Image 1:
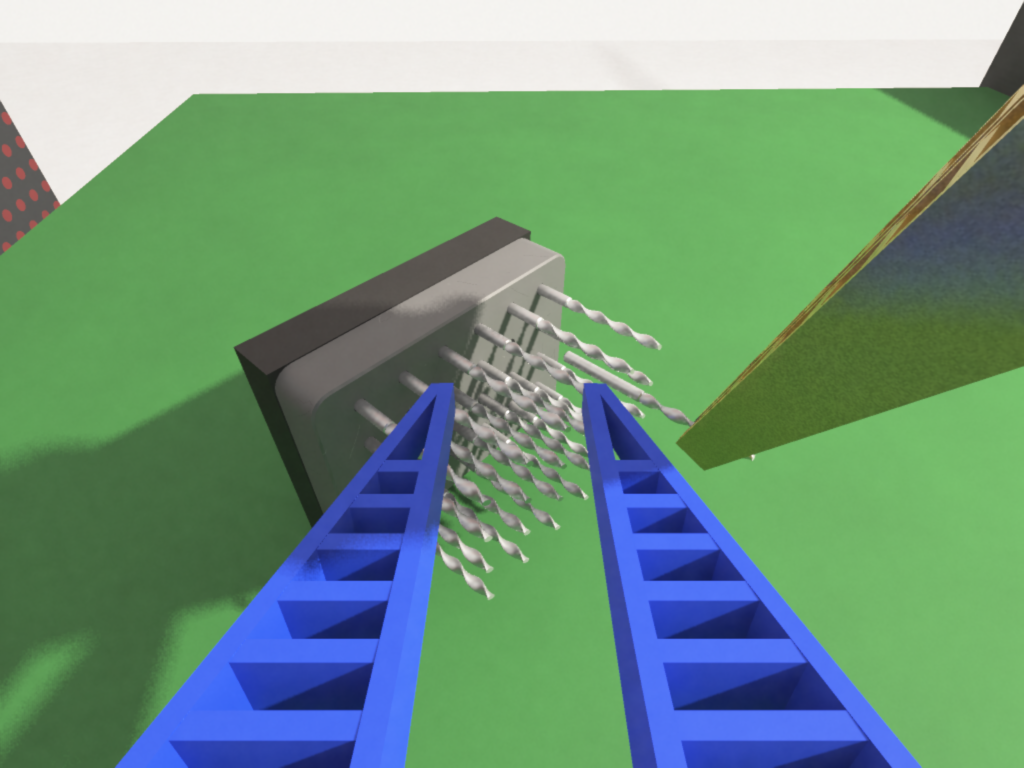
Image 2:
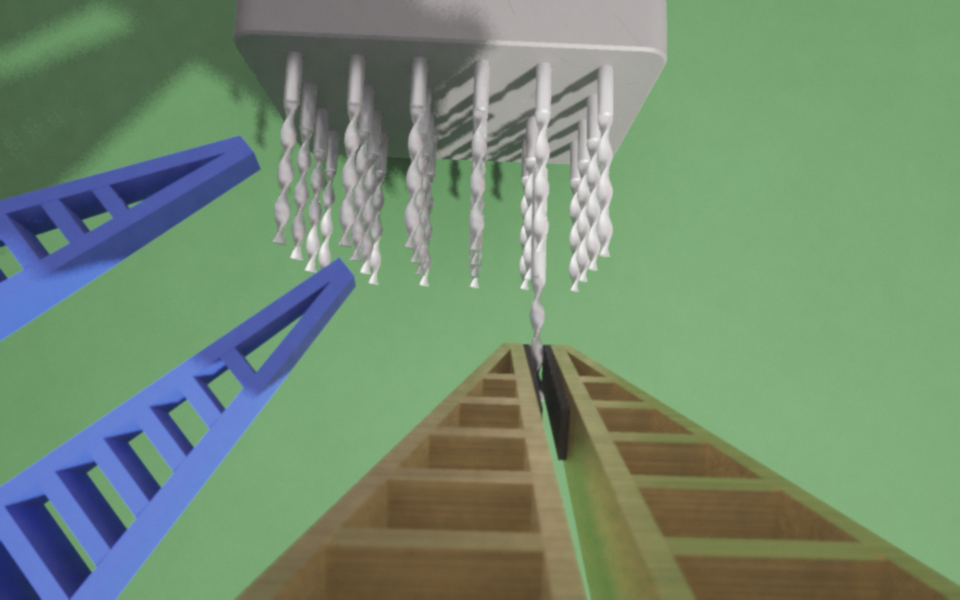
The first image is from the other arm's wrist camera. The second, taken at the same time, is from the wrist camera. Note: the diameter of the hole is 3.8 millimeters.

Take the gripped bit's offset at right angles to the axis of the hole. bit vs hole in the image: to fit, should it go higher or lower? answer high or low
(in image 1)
low
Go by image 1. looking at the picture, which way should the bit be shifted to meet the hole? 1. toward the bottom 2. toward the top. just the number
1
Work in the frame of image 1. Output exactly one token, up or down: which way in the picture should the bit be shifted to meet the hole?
down
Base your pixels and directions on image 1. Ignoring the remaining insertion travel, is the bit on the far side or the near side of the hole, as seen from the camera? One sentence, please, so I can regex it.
It is on the near side.
